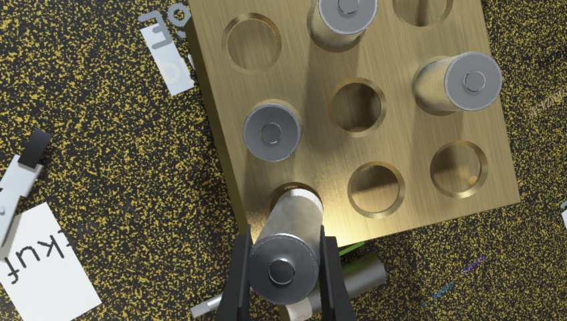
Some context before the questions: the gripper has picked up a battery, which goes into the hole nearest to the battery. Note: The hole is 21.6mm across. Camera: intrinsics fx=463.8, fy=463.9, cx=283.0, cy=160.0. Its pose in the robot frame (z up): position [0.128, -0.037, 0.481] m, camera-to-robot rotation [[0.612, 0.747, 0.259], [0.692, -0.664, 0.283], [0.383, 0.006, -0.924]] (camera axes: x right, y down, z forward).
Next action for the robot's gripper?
Tilt the battery's rear end 6° to the right, pivoting on its tip. Shift the battery 2 mm to the left. Then guide it straight in.
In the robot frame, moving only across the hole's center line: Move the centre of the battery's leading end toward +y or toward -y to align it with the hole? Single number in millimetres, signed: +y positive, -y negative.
-1
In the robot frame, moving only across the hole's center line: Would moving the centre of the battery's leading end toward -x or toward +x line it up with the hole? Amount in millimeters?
1 mm -x
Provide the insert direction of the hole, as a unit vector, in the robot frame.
[0.17, 0.35, -0.92]
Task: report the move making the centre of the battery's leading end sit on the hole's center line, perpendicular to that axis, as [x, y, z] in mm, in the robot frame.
[-1.2, -1.3, -0.7]
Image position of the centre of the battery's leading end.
(298, 212)
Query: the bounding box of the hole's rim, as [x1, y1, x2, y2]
[270, 186, 318, 234]
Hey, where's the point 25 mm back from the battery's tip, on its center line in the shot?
(294, 227)
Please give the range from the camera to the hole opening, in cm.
20.5 cm
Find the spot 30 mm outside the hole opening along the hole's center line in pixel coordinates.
(296, 228)
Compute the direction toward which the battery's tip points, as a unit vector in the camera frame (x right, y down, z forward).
[0.10, -0.12, 0.99]
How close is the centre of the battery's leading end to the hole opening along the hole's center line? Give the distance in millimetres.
Can't tell exactly when looking along the axis: about 0 to 16 mm. A look from the side would settle it.
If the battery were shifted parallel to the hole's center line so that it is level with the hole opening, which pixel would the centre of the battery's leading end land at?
(298, 210)
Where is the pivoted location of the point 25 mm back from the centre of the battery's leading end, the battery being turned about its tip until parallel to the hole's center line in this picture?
(301, 227)
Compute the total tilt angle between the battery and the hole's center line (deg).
6
